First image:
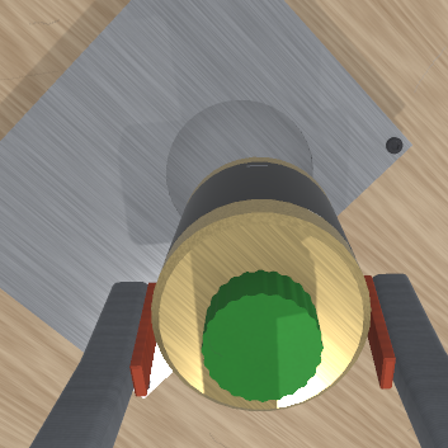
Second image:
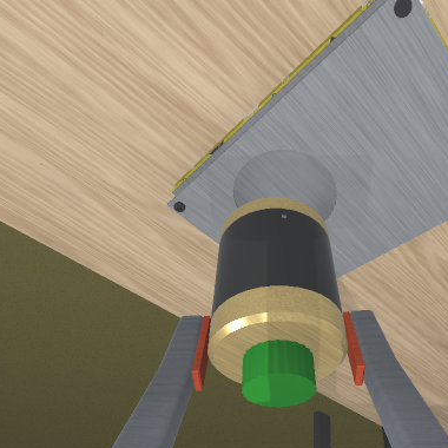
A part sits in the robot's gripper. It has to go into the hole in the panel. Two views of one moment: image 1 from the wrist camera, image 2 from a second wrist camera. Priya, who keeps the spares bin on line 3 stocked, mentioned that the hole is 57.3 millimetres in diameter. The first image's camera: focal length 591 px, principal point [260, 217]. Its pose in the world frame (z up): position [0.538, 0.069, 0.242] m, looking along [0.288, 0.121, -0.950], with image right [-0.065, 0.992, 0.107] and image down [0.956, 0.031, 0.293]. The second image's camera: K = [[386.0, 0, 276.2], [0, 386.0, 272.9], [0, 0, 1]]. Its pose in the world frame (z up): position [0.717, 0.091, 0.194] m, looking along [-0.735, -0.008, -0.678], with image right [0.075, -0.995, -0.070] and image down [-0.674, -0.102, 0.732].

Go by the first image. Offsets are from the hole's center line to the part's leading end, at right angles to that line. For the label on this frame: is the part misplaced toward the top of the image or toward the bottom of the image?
Bottom
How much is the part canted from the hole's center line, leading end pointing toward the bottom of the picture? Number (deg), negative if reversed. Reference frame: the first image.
0
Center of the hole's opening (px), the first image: [240, 174]
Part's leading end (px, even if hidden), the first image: [258, 230]
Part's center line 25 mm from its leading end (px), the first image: [259, 259]
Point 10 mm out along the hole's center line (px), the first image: [242, 180]
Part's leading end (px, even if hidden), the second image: [274, 238]
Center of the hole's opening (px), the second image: [284, 196]
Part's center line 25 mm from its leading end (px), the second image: [275, 278]
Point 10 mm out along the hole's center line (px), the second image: [283, 208]
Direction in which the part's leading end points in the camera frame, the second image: [-0.02, -0.73, 0.68]
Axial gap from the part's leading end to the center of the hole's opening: 44.0 mm
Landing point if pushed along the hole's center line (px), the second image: [280, 183]
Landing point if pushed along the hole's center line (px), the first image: [246, 195]
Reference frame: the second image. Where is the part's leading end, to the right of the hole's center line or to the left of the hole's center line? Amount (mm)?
3.0 mm left
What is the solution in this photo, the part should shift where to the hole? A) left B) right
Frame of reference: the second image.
B
